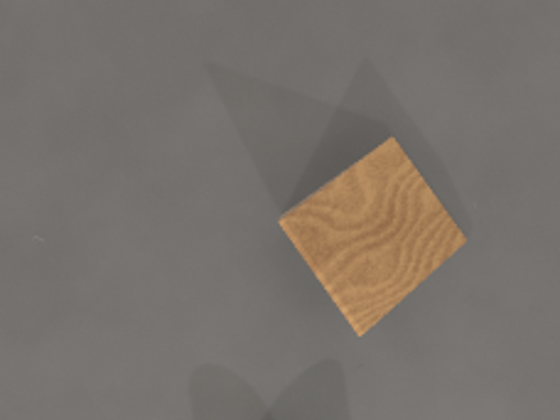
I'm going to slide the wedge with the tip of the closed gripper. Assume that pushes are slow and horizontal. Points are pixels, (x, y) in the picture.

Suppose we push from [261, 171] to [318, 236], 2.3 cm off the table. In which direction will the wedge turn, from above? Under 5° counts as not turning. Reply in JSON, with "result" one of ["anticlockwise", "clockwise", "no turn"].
{"result": "anticlockwise"}
